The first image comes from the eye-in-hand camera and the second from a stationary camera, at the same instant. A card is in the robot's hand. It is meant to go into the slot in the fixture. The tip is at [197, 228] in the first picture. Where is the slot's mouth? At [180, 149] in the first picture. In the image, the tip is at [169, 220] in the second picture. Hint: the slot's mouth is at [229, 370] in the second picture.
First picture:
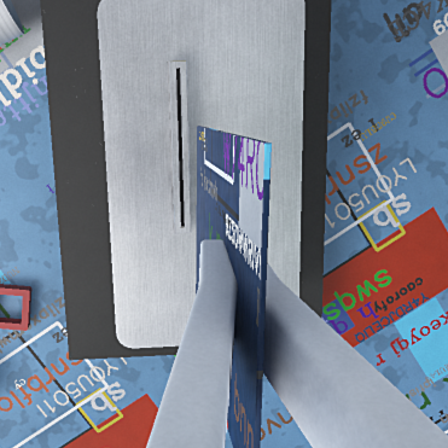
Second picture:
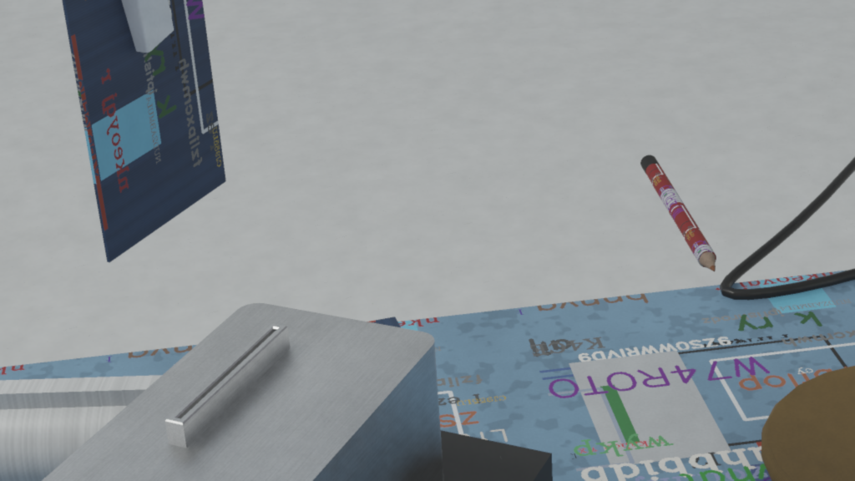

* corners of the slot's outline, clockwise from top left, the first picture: [176, 71], [180, 70], [184, 223], [180, 224]
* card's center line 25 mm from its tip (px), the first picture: [209, 248]
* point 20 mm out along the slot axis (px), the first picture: [185, 153]
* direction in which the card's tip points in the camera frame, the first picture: [-0.03, -0.26, 0.96]
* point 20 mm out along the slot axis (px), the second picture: [221, 311]
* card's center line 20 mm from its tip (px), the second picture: [159, 152]
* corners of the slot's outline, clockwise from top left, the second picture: [178, 415], [271, 328], [275, 329], [182, 415]
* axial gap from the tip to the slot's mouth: 57.4 mm
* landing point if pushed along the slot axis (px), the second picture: [196, 399]
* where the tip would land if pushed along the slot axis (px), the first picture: [181, 199]

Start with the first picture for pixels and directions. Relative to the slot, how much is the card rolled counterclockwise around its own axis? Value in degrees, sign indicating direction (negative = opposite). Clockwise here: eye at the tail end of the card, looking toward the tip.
-2

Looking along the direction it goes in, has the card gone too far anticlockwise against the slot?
No

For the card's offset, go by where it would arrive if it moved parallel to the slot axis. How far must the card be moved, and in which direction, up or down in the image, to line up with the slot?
17.4 mm up

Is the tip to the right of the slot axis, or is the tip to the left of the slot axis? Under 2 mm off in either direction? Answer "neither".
neither

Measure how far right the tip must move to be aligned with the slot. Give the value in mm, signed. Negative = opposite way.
-0.5
